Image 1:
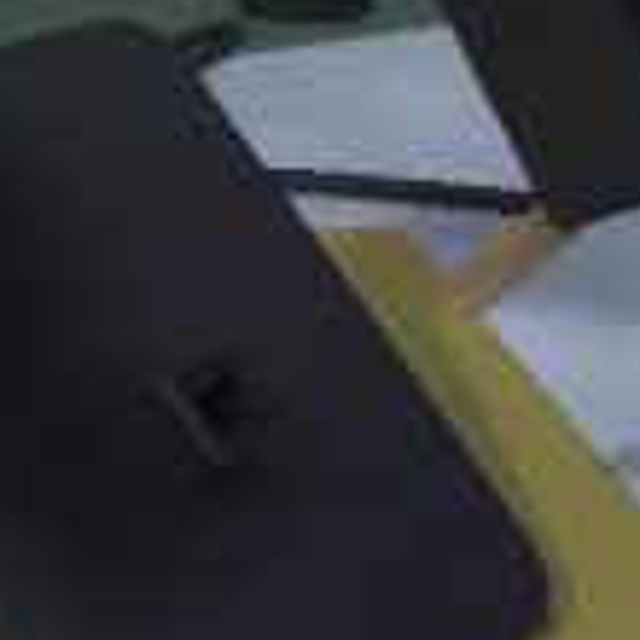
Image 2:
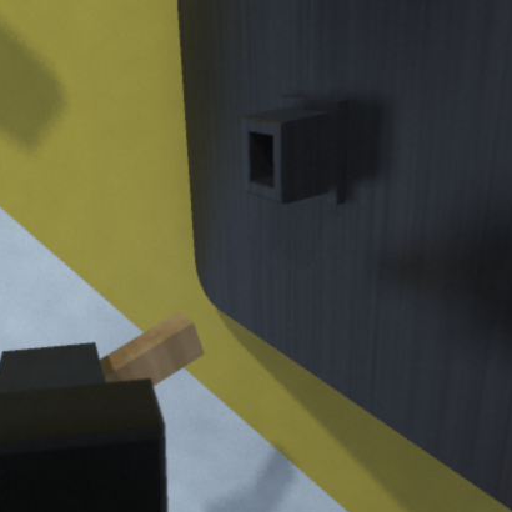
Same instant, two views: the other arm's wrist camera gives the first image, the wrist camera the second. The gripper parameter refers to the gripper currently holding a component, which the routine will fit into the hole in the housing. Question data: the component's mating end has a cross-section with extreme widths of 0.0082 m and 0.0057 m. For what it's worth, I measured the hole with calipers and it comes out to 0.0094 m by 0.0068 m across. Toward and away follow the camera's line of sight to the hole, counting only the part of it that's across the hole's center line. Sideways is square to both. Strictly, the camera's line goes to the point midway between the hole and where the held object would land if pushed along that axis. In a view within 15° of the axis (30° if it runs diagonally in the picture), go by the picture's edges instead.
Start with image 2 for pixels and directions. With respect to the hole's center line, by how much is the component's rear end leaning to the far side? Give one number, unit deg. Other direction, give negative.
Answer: 5
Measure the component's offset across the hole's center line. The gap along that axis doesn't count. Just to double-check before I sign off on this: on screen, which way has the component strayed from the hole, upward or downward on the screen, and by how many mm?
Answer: Downward, 28.6 mm
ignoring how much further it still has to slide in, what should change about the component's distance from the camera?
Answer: make it closer
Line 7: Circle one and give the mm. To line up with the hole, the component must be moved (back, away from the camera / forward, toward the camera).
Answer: Forward, toward the camera, 19.1 mm
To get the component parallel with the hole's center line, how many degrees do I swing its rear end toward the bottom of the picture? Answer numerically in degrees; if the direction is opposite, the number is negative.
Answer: -14
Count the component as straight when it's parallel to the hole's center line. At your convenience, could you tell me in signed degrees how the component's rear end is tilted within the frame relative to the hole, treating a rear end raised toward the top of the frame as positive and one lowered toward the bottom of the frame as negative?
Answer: -14°
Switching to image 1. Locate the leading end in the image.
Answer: (461, 298)
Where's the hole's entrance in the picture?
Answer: (227, 400)
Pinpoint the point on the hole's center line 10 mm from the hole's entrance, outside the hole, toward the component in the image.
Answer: (273, 360)
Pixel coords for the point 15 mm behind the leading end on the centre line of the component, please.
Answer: (544, 232)
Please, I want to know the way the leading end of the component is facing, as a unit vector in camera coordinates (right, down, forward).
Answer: [-0.72, 0.50, 0.49]
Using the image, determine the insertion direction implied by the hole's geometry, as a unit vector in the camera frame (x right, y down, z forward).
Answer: [-0.62, 0.38, 0.69]
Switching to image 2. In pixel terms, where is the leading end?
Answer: (191, 332)
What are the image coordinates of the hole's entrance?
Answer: (260, 159)
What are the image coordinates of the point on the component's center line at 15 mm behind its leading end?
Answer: (130, 370)
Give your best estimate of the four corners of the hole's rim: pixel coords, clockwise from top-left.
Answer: (248, 132), (272, 136), (273, 187), (250, 180)
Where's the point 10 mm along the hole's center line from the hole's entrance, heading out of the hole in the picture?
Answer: (214, 170)
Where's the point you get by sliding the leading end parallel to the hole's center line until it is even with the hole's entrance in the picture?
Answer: (250, 313)
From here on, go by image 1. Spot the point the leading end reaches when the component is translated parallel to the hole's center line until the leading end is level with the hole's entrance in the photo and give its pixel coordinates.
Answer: (395, 352)
